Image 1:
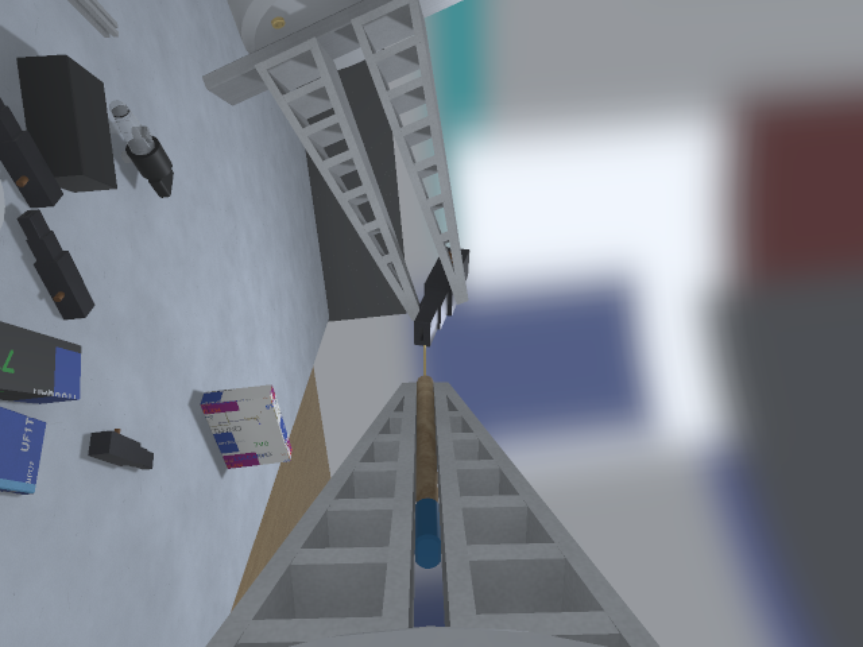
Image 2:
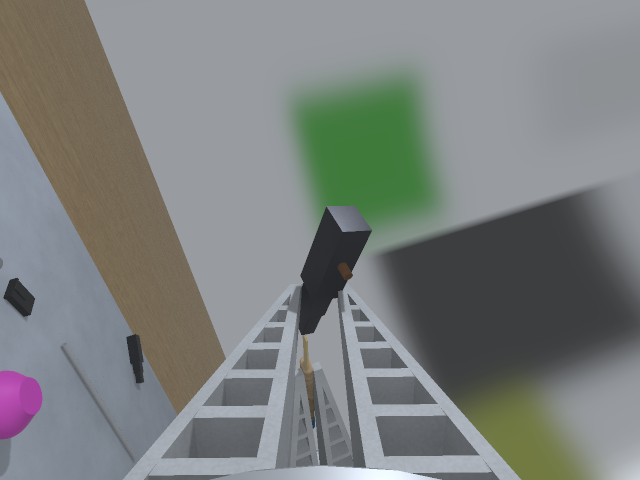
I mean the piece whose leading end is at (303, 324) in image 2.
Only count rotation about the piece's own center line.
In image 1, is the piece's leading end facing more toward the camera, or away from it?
toward
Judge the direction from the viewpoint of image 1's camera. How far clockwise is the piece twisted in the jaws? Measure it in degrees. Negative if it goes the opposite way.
23
